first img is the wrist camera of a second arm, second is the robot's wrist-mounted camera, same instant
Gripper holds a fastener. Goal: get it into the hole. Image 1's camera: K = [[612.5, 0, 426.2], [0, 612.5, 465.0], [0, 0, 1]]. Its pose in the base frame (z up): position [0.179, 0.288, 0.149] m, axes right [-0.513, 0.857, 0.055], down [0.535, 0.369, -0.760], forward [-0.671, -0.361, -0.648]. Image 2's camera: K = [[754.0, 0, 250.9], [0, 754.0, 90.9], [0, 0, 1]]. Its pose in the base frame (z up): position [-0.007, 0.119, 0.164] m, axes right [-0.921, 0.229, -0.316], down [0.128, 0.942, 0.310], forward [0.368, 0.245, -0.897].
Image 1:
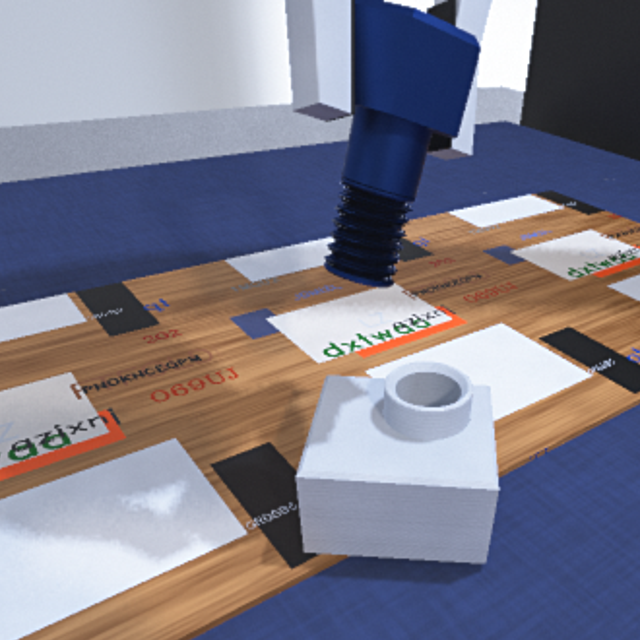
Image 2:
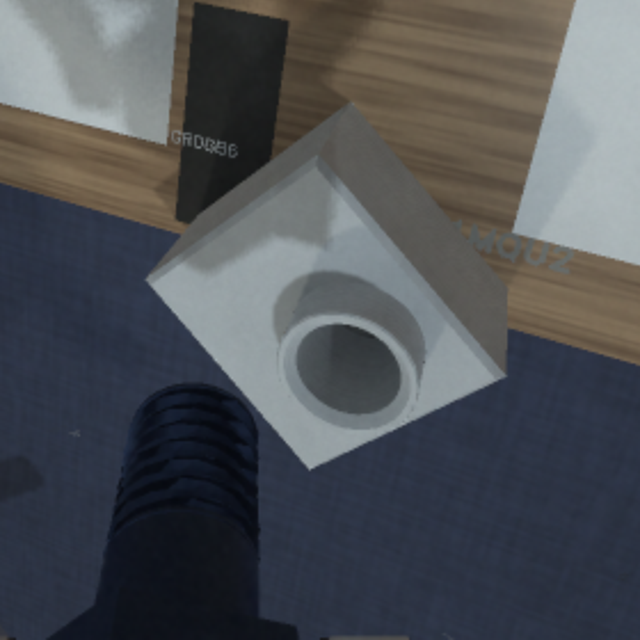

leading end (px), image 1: (358, 276)
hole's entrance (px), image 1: (428, 384)
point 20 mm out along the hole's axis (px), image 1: (432, 325)
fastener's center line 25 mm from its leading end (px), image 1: (380, 178)
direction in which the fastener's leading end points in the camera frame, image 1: [-0.27, 0.86, 0.43]
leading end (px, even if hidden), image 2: (194, 431)
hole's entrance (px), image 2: (345, 376)
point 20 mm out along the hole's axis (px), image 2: (321, 452)
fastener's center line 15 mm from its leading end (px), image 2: (186, 515)
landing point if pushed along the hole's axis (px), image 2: (263, 303)
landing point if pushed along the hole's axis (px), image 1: (360, 385)
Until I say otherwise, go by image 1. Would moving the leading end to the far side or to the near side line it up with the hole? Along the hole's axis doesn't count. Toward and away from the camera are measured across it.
far side
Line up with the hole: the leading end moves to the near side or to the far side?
far side
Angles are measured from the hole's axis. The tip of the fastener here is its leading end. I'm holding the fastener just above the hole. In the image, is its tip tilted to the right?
No
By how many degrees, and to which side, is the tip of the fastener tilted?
13° to the left
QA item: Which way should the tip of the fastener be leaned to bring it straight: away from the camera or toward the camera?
The tip should be leaned 13° away from the camera.
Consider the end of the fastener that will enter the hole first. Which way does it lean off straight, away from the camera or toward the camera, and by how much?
Toward the camera, 13°
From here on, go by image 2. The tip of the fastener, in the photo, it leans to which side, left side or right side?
left
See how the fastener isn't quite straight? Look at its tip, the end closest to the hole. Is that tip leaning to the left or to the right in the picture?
Left
